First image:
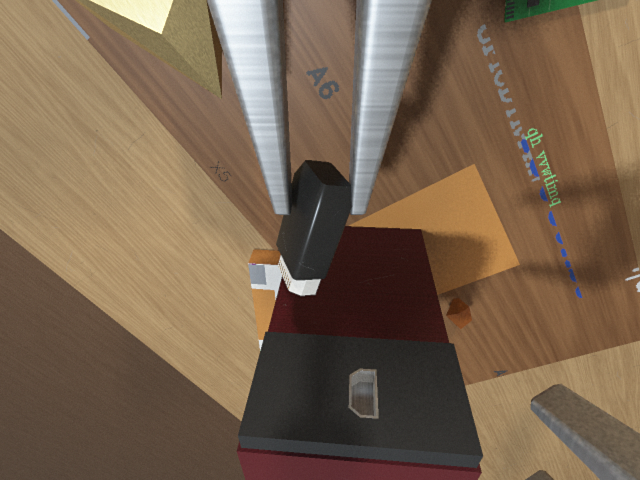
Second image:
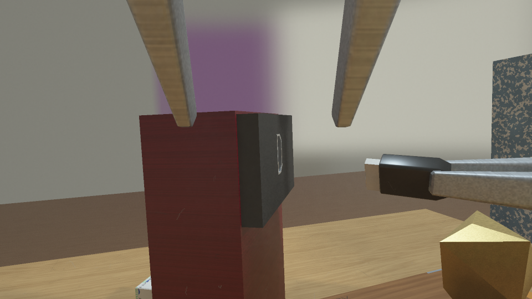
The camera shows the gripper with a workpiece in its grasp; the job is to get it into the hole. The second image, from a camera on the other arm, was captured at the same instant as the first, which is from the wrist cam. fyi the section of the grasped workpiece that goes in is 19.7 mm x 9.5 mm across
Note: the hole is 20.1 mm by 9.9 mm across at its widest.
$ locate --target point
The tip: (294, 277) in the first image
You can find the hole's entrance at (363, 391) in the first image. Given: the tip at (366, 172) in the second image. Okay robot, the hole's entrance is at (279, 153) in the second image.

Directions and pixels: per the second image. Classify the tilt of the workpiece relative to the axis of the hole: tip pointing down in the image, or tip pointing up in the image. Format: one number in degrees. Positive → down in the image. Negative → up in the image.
-5.6
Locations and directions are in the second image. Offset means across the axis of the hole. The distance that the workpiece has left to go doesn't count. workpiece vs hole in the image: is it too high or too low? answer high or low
low
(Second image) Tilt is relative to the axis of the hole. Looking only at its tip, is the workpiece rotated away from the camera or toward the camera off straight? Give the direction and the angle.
Away from the camera, 15.4°
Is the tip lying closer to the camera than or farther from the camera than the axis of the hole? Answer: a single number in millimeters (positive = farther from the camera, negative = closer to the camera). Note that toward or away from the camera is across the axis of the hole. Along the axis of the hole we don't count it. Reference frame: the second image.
30.9
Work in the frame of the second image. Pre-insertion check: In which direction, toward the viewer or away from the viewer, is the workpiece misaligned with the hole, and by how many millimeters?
Away from the viewer, 30.9 mm
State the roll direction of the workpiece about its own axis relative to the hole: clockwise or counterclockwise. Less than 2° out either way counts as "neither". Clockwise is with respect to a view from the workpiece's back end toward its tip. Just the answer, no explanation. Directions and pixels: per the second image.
counterclockwise
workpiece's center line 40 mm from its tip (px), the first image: (323, 185)
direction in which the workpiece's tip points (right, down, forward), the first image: [-0.27, 0.80, 0.53]
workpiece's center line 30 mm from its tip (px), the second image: (420, 177)
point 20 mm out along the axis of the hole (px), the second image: (315, 153)
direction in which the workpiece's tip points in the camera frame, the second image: [-0.87, -0.07, 0.49]
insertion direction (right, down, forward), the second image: [-0.97, 0.02, 0.24]
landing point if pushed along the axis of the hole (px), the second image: (289, 172)
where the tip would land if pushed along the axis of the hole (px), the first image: (299, 356)
